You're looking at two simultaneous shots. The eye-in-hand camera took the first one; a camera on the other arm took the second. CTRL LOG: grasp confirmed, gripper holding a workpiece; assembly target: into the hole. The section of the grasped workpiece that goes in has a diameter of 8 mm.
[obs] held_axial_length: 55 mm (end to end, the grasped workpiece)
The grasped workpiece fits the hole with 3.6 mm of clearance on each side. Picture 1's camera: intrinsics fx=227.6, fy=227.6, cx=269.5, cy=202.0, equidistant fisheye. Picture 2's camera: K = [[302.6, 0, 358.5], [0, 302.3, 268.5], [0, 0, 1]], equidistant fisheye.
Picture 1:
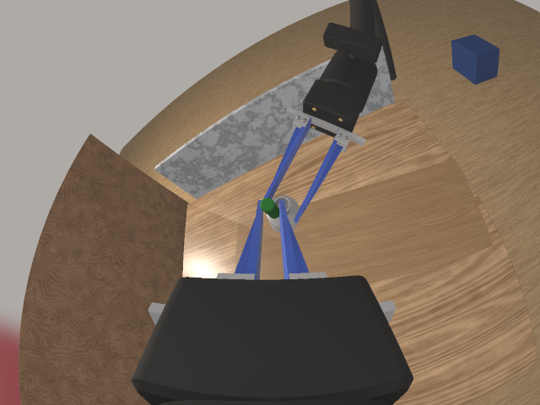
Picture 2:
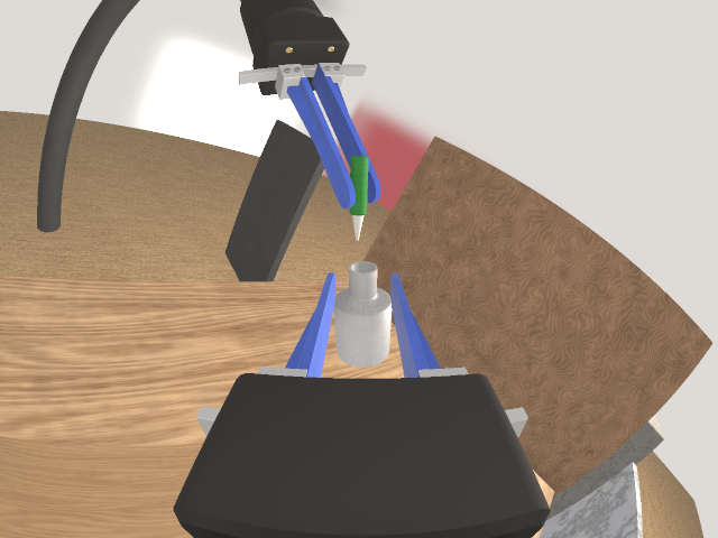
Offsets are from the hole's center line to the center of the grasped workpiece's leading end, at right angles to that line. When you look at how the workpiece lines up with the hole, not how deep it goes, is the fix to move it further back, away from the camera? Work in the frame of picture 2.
No
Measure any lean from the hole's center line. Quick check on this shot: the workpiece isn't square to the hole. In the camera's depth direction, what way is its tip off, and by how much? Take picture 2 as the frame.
Toward the camera, 7°
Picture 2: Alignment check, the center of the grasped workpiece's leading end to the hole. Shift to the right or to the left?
Right
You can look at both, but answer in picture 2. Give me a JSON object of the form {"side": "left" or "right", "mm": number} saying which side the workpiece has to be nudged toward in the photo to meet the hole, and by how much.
{"side": "right", "mm": 4}
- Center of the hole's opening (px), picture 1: (281, 204)
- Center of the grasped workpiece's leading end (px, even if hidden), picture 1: (277, 215)
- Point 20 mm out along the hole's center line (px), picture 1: (281, 198)
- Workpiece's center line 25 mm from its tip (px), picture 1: (273, 211)
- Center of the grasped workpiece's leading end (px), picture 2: (357, 240)
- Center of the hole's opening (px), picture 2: (363, 267)
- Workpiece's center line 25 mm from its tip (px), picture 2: (358, 202)
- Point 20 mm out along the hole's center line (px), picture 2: (363, 237)
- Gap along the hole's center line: 12 mm
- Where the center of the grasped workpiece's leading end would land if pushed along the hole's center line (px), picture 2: (357, 257)
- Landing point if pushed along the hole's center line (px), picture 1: (278, 218)
